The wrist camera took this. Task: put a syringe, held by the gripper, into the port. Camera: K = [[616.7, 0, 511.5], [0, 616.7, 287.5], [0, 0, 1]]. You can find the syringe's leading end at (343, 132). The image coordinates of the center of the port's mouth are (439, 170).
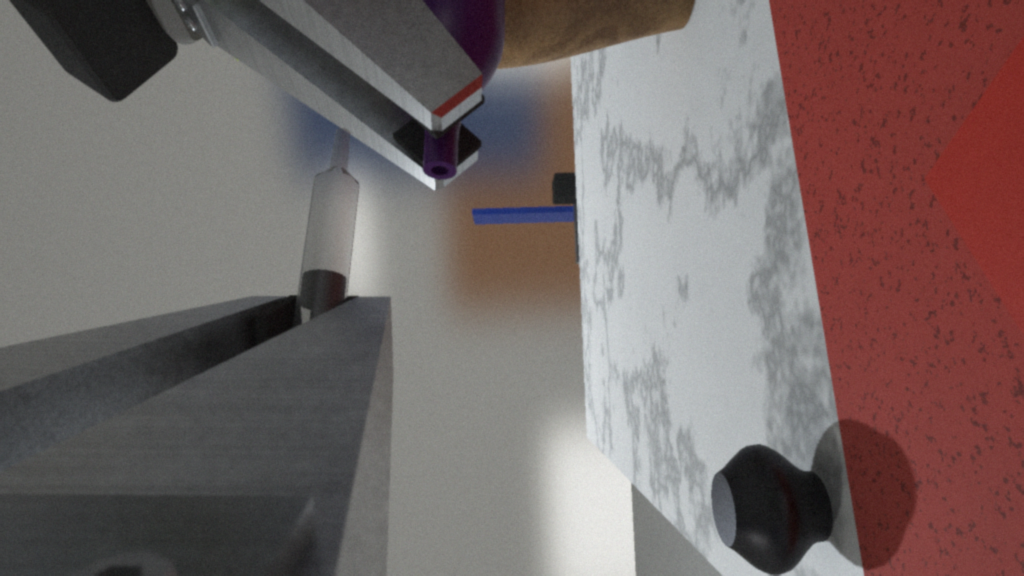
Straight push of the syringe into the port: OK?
Not yet. Shift the syringe 22.8 mm to the right and 11.1 mm away from the viewer. Then slide it straight in.
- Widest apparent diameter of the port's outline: 18 px
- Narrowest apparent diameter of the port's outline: 9 px
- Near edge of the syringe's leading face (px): (343, 128)
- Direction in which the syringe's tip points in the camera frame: [0.01, -0.93, 0.36]
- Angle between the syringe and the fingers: 57°
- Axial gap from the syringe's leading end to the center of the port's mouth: 0.2 mm
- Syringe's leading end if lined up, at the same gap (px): (439, 171)
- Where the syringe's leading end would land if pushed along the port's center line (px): (343, 131)
